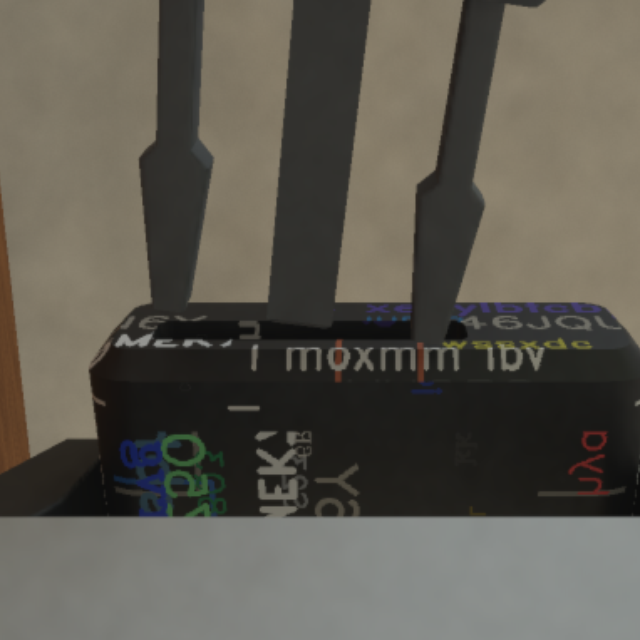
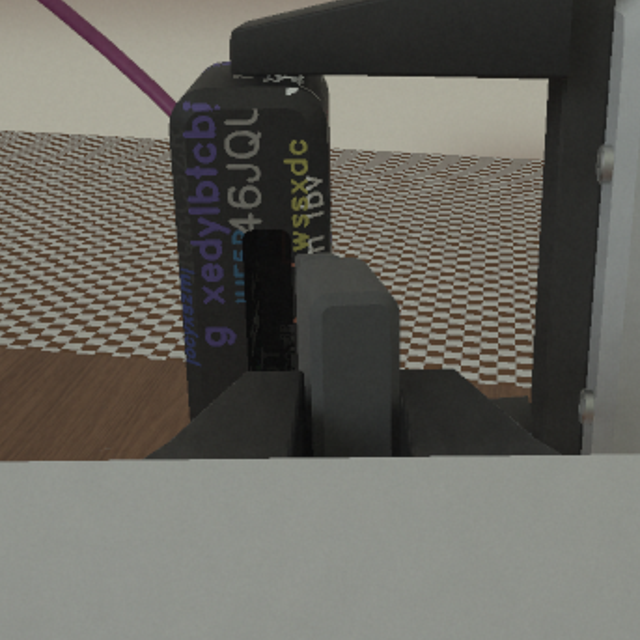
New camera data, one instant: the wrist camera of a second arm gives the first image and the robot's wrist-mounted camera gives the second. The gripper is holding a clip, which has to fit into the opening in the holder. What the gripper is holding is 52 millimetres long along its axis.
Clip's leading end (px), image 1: (300, 316)
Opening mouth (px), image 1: (310, 330)
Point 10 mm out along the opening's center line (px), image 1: (308, 228)
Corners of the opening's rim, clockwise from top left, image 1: (160, 320), (464, 320), (469, 340), (149, 340)
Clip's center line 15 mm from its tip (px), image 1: (317, 152)
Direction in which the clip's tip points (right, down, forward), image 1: [-0.13, 0.84, 0.53]
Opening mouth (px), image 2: (270, 341)
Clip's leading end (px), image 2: (316, 352)
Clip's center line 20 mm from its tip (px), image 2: (329, 389)
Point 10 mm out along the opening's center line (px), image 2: (266, 367)
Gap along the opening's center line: 0.003 m
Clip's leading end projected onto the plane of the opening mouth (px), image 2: (317, 344)
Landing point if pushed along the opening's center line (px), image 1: (301, 350)
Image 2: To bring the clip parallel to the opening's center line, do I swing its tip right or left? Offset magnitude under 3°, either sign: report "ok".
Right
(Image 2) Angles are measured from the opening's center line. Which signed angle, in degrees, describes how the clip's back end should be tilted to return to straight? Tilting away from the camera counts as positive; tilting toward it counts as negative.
+8°
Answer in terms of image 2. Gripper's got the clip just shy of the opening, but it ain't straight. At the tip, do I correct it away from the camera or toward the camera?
Toward
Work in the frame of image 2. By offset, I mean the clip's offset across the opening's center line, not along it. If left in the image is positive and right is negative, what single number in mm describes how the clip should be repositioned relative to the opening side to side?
+6 mm
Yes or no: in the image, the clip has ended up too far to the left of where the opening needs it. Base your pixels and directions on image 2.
No
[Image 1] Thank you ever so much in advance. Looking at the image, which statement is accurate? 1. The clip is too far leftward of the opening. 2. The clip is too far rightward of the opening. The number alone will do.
1
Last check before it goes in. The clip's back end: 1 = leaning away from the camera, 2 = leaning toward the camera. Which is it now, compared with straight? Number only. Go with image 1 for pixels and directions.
2
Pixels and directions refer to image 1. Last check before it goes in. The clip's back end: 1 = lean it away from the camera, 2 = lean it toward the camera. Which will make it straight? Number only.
1
